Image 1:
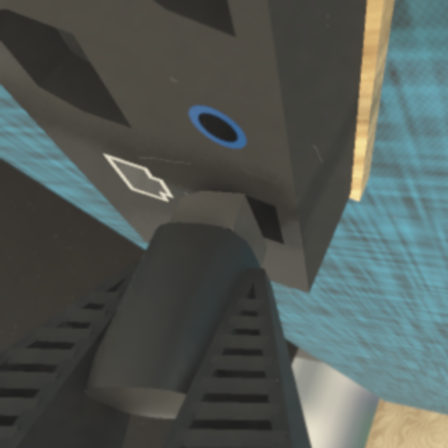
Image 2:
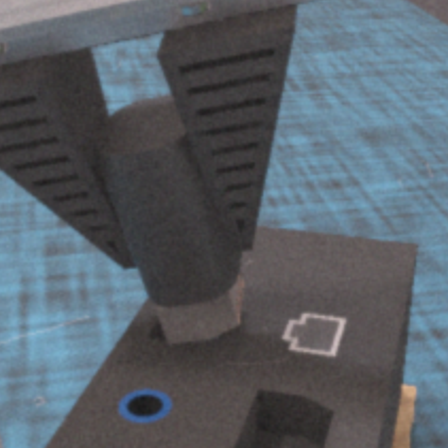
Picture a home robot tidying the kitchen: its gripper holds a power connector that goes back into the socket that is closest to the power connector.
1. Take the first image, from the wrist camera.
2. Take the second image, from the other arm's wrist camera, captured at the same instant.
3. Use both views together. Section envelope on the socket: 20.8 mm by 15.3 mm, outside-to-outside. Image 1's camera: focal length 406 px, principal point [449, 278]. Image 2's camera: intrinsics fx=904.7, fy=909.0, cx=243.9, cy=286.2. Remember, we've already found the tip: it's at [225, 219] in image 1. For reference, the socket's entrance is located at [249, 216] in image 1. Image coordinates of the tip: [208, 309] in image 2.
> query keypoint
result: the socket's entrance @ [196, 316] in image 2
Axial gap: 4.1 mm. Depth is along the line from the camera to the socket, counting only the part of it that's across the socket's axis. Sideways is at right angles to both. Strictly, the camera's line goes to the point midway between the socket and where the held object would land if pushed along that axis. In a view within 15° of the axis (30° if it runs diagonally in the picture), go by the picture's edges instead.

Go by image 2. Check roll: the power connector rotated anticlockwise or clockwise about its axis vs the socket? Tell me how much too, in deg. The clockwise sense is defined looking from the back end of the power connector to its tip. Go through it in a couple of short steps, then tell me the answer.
Across its tip, its midline runs from [175, 313] to [242, 304]
Matched to the socket, that would run from [176, 310] to [241, 308]
So it's rolled about 9° anticlockwise
Final answer: 9 degrees anticlockwise
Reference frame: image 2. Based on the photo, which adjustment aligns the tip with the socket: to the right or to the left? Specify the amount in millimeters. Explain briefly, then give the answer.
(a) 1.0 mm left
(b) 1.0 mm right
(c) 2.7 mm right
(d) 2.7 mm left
Tip at [208, 309], socket at [196, 316]
Gap along the axis ≈ 4.1 mm
Pushed straight in, it lands at [208, 325]
Its miss has a component of 12.4 px to the right
Scale that way ≈ 4.66 px/mm
Offset = 12.4 / 4.66 = 2.7 mm
Final answer: d
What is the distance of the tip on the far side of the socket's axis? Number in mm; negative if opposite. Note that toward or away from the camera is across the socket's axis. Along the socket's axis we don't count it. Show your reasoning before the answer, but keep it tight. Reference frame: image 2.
Image 2: tip at [208, 309], socket at [196, 316]
Image 1: tip at [225, 219], socket at [249, 216]
Let g be the gap along the axis, d the offset away from image 2's camera, and s the offset to the right in image 2
s ≈ 2.7 mm
In image 2 it looks 1.5 mm out along the axis: 0.85 g + 0.53 d = 1.5
In image 1 it looks -4.3 mm across the axis (right is positive): 0.62 d - 0.79 s = -4.3
Solving: g = 3.9 mm, d = -3.5 mm
Final answer: -3.5
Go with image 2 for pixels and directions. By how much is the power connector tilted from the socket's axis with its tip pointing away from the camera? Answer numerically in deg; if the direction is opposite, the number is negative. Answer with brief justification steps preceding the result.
If it were straight, the power connector would be seen about 59° from end-on
It's seen about 54° from end-on
Its back end leans 59 - 54 = 5° nearer to the camera, so its tip points further from the camera
Final answer: +5
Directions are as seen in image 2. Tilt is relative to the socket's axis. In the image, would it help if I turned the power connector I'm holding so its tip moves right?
No
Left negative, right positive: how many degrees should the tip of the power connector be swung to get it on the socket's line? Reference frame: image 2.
-14°
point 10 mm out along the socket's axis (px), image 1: [231, 250]
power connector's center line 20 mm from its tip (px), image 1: [199, 291]
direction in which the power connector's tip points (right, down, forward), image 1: [-0.01, -0.85, 0.53]
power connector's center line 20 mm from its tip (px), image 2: [182, 231]
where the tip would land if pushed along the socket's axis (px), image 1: [233, 206]
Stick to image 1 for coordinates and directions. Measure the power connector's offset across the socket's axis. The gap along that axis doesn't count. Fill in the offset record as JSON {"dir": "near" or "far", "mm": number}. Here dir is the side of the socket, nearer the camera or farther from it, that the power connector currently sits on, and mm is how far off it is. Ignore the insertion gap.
{"dir": "near", "mm": 1.1}
